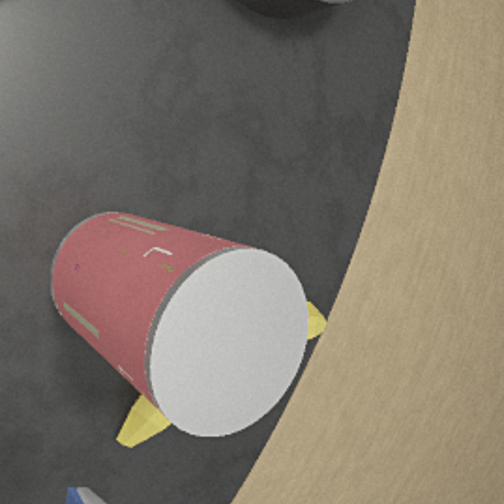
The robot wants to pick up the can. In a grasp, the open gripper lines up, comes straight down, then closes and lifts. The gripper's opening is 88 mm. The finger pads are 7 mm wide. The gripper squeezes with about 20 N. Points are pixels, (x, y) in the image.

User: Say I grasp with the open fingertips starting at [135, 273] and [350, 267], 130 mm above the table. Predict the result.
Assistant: The fingers miss it, and close on air.
